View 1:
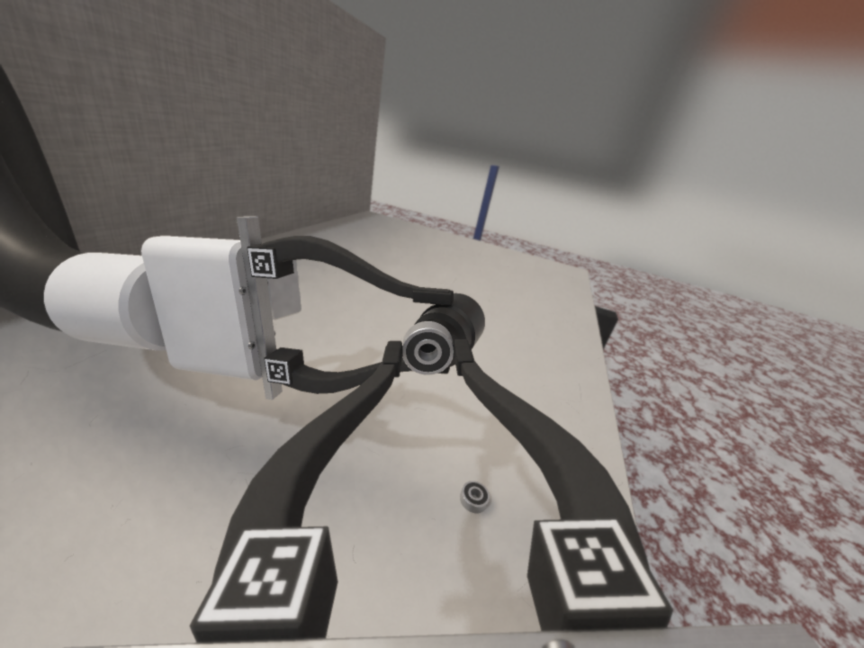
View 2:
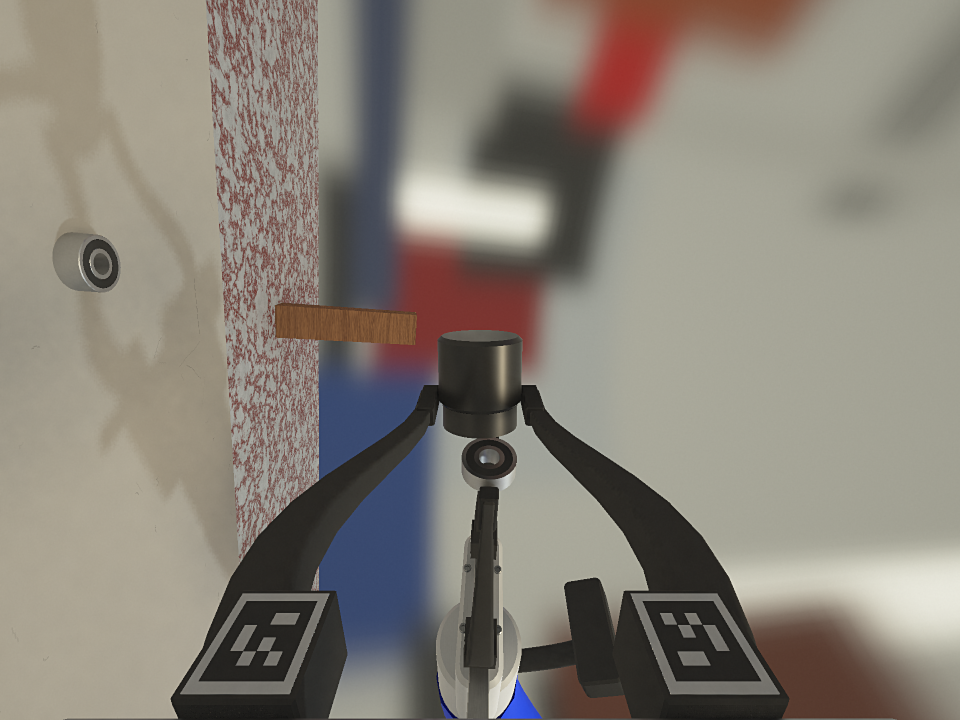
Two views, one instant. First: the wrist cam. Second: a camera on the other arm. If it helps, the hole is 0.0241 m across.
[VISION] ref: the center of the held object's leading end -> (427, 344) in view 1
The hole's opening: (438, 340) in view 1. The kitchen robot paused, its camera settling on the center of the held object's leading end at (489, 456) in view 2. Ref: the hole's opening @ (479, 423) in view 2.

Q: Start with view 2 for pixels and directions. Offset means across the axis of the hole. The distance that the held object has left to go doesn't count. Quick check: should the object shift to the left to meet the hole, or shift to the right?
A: It should shift to the left.

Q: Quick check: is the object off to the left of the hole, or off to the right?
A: It's off to the right.

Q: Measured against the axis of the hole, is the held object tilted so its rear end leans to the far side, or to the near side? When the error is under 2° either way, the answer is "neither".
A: far side

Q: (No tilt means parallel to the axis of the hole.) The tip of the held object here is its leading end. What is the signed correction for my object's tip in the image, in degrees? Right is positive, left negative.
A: -2°

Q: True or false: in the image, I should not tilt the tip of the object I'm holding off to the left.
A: False
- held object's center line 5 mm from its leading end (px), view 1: (427, 348)
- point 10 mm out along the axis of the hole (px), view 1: (431, 348)
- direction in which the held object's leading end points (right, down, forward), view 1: [-0.02, -0.37, 0.93]
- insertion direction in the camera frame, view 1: [0.35, -0.31, 0.88]
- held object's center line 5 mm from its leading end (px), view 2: (488, 464)
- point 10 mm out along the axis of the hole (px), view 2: (479, 445)
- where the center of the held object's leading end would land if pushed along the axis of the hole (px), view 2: (489, 423)
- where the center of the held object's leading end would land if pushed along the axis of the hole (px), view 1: (438, 333)

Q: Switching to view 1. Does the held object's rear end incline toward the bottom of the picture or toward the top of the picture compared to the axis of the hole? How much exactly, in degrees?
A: down, 2°

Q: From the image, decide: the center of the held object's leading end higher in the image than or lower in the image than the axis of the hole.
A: higher

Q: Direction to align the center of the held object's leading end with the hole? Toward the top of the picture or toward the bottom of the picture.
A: down
